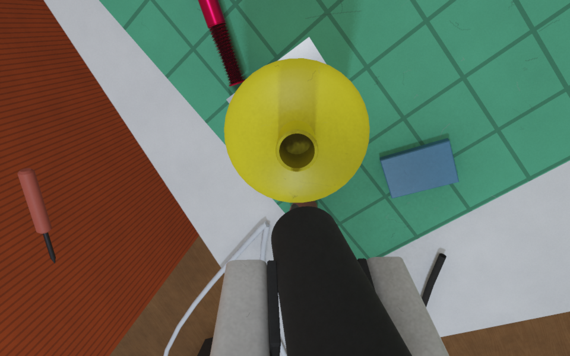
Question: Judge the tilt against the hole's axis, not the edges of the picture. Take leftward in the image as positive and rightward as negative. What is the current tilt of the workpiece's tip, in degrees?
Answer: 7.4°
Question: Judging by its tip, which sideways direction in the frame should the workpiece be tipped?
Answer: Right
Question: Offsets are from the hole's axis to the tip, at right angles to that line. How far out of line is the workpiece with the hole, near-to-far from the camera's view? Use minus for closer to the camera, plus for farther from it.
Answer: +16.6 mm
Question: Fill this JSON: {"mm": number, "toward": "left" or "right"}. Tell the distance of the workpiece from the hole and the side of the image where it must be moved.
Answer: {"mm": 1.1, "toward": "right"}
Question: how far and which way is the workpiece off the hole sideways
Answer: 1.1 mm left
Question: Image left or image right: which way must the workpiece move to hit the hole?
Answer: Image right
